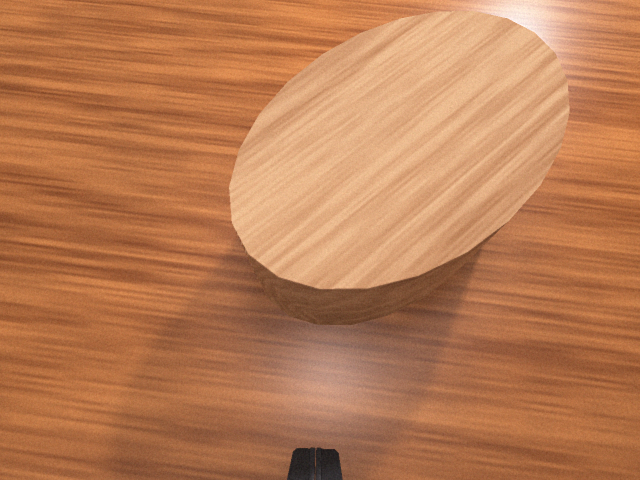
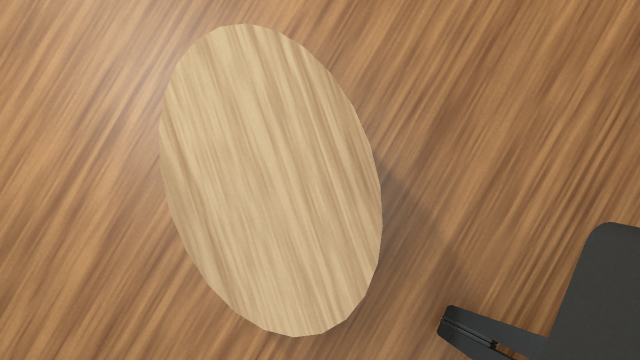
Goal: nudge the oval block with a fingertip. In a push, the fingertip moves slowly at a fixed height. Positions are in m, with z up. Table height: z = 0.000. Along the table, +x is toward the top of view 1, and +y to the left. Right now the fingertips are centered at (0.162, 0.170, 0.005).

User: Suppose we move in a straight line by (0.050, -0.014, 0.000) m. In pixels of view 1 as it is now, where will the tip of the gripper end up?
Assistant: (362, 273)

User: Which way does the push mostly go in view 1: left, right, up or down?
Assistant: up

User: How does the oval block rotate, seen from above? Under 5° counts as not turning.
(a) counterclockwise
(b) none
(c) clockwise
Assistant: b

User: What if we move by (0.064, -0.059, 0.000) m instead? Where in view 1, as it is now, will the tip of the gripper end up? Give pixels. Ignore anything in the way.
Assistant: (501, 229)
